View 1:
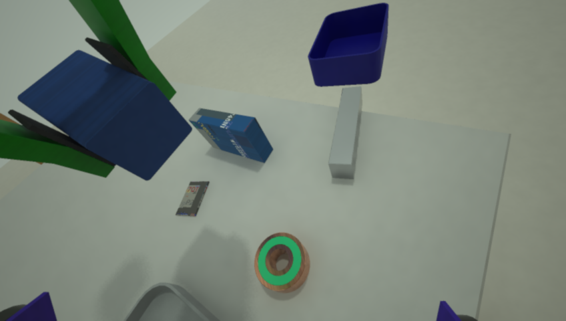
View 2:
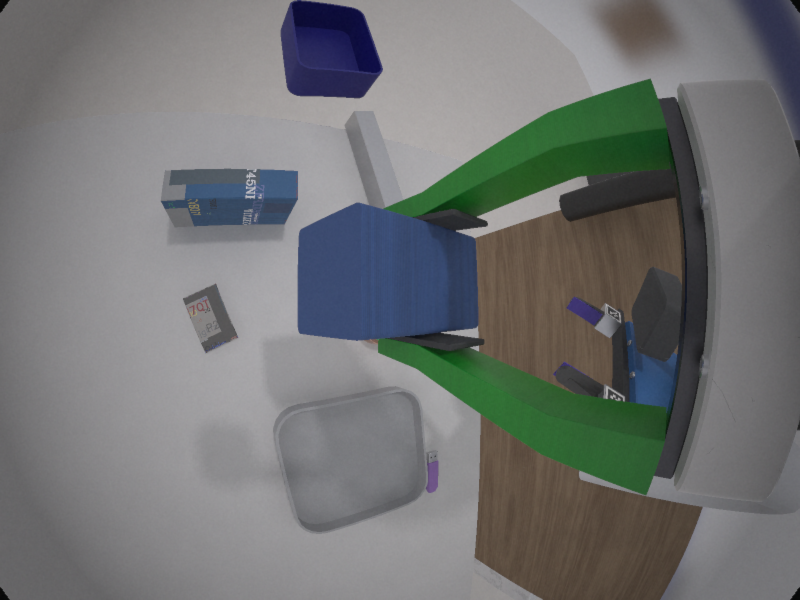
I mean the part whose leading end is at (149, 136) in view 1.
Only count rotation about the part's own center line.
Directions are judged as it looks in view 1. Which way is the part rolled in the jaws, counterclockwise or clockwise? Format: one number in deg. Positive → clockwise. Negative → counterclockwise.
4.3

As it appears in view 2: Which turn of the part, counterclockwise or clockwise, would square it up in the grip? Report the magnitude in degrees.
4.3° clockwise

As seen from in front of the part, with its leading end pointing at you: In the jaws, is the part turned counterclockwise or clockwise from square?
clockwise
